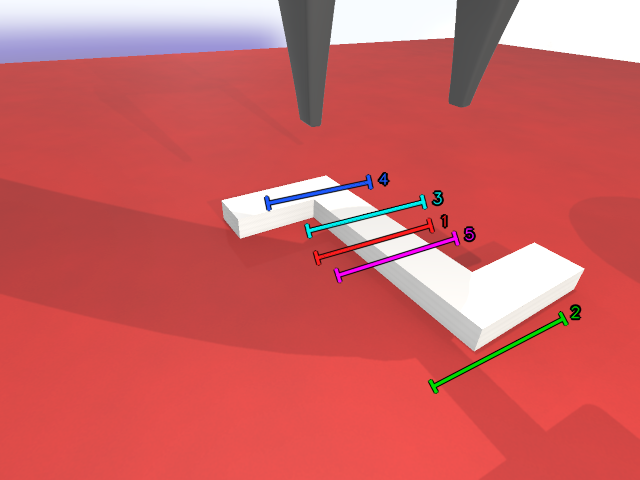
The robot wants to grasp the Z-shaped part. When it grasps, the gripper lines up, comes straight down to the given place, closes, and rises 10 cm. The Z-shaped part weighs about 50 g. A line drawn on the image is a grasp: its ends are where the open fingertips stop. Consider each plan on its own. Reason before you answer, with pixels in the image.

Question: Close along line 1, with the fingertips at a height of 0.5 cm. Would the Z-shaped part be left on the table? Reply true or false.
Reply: Open fingertips: (317, 258) and (430, 225)
Way in: clear.
The fingers overlap it by 0.6 cm from their tips.
Width at the pads: 2.2 cm
Once gripped, the pads press on it about 5° from head-on.
Weight: about 50 g
Center of mass: (380, 240), 0.1 cm horizontally from the middle of where it's gripped
The pads can hold that.
Answer: false

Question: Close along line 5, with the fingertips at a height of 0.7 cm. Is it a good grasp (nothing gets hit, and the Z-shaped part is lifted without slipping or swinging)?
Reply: Open fingertips: (338, 275) and (455, 238)
Way in: clear.
The fingers overlap it by 0.5 cm from their tips.
Width at the pads: 2.2 cm
Once gripped, the pads press on it about 5° from head-on.
Weight: about 50 g
Center of mass: (380, 240), 1.5 cm horizontally from the middle of where it's gripped
The pads can hold that.
Answer: Yes
